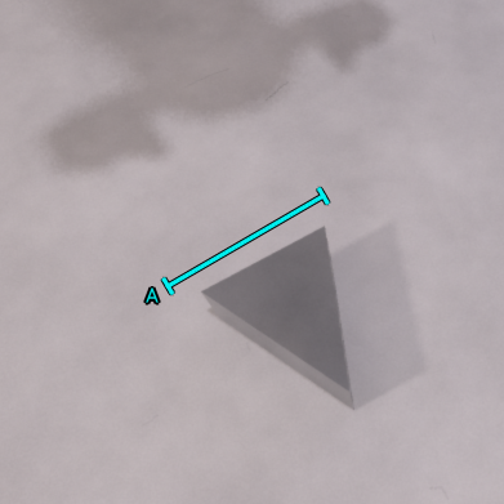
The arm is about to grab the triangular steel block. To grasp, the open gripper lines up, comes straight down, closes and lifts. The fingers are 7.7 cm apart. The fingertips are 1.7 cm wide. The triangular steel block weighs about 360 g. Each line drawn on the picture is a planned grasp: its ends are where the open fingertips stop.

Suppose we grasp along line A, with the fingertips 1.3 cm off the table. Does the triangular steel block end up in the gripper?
No.
